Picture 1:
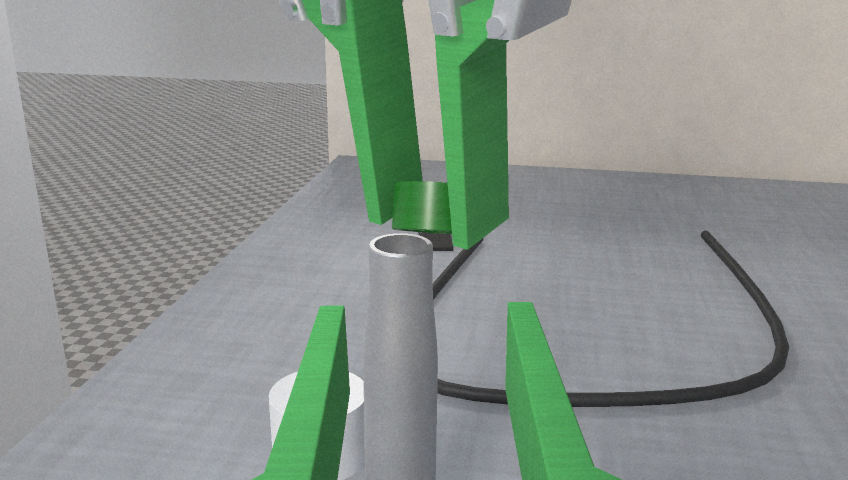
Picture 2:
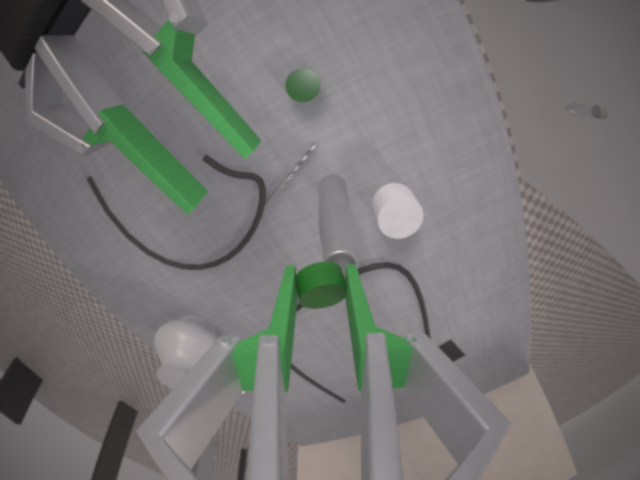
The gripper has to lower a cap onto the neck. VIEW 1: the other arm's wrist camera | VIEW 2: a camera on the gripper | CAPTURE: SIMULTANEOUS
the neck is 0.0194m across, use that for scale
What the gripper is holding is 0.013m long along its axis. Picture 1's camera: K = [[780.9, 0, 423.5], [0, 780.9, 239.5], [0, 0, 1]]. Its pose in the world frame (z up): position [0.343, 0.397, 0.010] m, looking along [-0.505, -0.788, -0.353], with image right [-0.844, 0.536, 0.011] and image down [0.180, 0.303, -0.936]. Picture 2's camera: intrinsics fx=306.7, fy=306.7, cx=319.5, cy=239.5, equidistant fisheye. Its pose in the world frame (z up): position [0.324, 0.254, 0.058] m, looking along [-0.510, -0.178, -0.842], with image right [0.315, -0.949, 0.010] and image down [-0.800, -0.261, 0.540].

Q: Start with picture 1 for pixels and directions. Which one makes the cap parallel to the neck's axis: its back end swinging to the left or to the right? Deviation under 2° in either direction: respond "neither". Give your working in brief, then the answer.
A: Leading end at [435, 232]
10 mm back along its center line: [437, 197]
If it were straight, that would be at [436, 199]
The difference has a component of 1.8 px to the right
At about 3.49 px/mm, that's 1.8 / 3.49 = 0.5 mm
Its back end leans asin(0.5 / 10) = 3° that way, so its leading end points to the left
=> left

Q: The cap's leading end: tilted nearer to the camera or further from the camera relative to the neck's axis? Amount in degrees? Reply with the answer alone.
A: nearer, 22°

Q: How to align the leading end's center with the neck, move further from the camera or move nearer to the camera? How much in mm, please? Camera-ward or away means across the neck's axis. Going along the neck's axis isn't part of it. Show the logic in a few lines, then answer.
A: Picture 1: leading end at [435, 232], neck at [400, 244]
Picture 2: leading end at [318, 275], neck at [341, 265]
Let g be the gap along the axis, d the offset away from picture 1's camera, and s the offset to the right in picture 1
s ≈ 10.2 mm
In picture 1 it looks 3.4 mm out along the axis: 0.93 g + 0.36 d - 0.01 s = 3.4
In picture 2 it looks -12.3 mm across the axis (right is positive): 0.53 d - 0.85 s = -12.3
Solving: g = 6.4 mm, d = -6.8 mm
=> further, 6.8 mm

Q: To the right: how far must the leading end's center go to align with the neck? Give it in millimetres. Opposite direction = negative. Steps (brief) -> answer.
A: Leading end at [435, 232], neck at [400, 244]
Gap along the axis ≈ 6.4 mm
Pushed straight on, it lands at [435, 252]
Its miss has a component of 34.7 px to the right
Scale that way ≈ 3.39 px/mm
Offset = 34.7 / 3.39 = 10.2 mm
=> -10.2
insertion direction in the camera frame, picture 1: [-0.01, 0.94, 0.35]
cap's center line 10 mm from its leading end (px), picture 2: [322, 291]
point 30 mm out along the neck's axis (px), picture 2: [345, 304]
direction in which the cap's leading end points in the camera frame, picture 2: [-0.20, -0.77, 0.61]
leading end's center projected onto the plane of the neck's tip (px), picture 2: [318, 267]

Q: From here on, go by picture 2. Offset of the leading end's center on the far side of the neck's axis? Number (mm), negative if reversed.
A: 0.5
